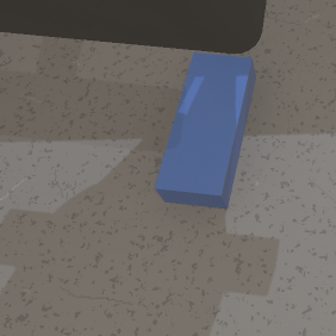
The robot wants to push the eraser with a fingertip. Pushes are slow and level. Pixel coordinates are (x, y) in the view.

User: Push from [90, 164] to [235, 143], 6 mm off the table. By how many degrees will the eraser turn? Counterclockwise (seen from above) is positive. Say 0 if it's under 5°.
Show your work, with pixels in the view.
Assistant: In the view, it goes mostly right.
The center of mass is at [210, 127].
The push's line passes below the center of mass.
Pushing right, below the center of mass, turns it counterclockwise.
Answer: 45
